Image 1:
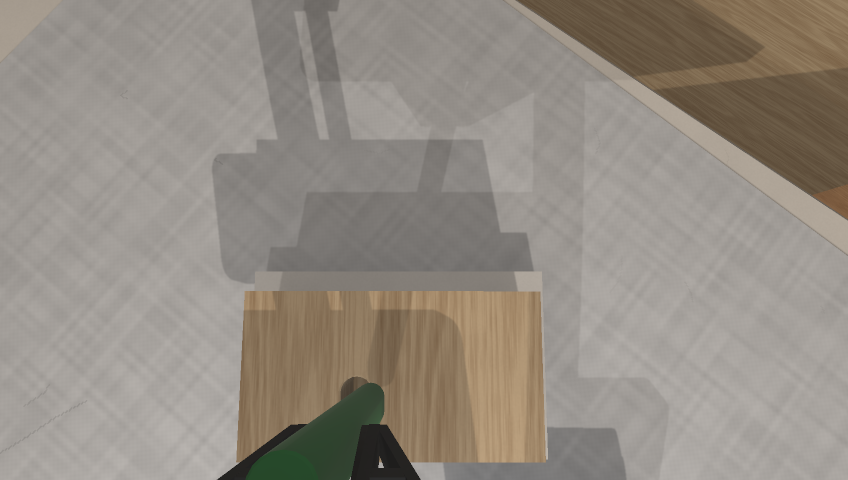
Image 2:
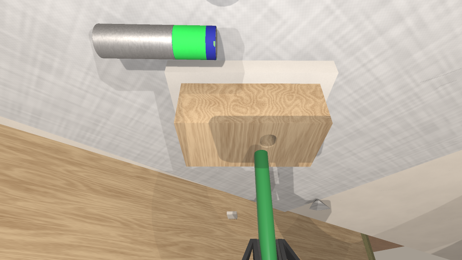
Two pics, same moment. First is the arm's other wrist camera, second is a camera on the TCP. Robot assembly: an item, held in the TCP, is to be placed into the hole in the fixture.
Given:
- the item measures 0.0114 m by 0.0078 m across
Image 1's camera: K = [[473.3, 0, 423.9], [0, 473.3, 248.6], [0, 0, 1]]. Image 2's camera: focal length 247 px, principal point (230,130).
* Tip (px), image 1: (370,404)
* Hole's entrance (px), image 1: (356,399)
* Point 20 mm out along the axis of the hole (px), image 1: (344,414)
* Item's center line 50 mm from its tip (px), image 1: (337,442)
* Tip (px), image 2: (260,154)
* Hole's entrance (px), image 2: (268,141)
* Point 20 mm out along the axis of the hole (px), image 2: (271,170)
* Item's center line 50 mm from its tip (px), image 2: (267,245)
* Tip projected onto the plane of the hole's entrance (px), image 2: (259,141)
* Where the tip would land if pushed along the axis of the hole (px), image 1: (373,398)
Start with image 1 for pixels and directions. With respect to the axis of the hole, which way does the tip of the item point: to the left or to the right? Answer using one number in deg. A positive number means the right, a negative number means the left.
0.0
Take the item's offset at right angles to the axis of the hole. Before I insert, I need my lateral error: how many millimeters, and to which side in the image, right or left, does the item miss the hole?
5 mm, right
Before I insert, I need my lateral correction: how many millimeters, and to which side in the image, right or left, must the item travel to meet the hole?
5 mm, left
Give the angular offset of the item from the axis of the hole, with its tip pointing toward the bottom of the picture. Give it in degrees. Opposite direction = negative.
3.5
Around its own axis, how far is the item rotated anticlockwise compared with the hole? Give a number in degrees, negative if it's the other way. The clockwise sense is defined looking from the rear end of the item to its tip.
0.0
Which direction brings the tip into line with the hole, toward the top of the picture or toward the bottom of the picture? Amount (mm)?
0 mm
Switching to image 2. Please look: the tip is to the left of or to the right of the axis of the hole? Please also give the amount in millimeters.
Left, 5 mm
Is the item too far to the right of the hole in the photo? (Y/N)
N
